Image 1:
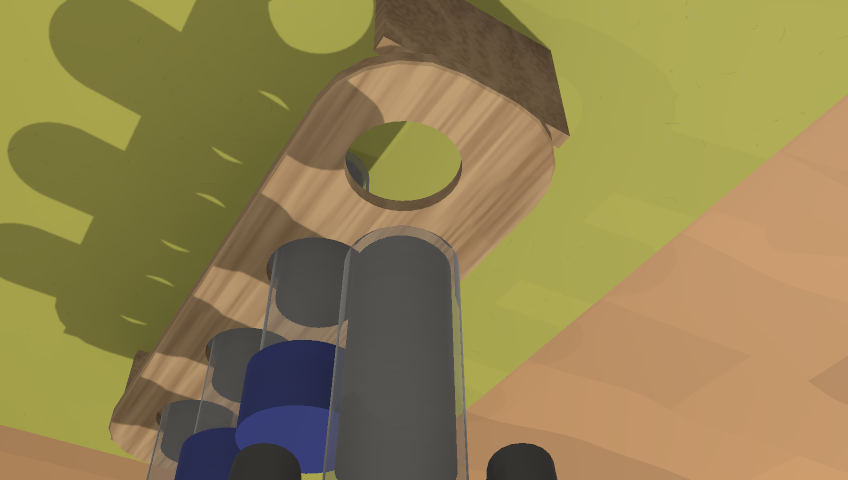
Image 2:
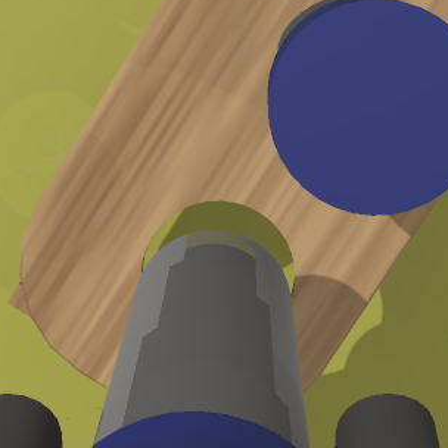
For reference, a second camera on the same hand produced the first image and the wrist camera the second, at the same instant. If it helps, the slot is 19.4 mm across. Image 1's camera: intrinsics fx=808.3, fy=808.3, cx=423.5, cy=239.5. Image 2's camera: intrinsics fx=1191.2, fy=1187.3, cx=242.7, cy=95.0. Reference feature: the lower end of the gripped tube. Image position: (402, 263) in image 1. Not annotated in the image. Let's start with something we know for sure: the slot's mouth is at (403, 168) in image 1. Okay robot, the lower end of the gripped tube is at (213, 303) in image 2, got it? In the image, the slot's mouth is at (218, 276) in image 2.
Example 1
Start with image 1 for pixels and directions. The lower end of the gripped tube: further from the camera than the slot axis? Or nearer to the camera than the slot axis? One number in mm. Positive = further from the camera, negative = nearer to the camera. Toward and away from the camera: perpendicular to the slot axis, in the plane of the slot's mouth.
2.2
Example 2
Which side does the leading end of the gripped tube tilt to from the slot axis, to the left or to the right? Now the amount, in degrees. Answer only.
1° right
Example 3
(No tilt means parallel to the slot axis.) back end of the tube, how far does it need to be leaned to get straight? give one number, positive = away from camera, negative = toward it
+3°
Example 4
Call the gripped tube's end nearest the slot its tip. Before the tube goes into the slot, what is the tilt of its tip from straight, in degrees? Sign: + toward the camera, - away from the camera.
-3°
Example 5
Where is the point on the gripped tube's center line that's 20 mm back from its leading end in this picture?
(399, 370)
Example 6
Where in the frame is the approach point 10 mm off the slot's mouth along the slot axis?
(402, 210)
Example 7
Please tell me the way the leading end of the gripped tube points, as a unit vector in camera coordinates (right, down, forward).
[0.00, -0.68, 0.73]
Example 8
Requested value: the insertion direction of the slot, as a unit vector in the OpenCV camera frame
[-0.01, -0.72, 0.70]
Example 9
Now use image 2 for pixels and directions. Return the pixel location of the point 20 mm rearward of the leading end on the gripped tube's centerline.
(207, 374)
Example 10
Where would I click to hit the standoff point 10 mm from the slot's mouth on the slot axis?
(215, 298)
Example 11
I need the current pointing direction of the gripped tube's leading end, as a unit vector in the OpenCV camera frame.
[0.00, -0.16, 0.99]
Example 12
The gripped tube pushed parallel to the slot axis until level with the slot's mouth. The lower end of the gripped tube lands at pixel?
(219, 259)
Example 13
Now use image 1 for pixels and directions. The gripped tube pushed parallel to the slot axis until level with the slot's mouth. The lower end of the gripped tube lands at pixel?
(402, 178)
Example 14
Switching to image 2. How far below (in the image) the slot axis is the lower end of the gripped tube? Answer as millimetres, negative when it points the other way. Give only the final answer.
-2.2
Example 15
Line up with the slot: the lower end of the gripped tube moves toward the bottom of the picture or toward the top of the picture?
down
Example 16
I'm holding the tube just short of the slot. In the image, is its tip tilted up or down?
Up
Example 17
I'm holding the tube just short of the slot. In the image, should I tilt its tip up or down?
Down
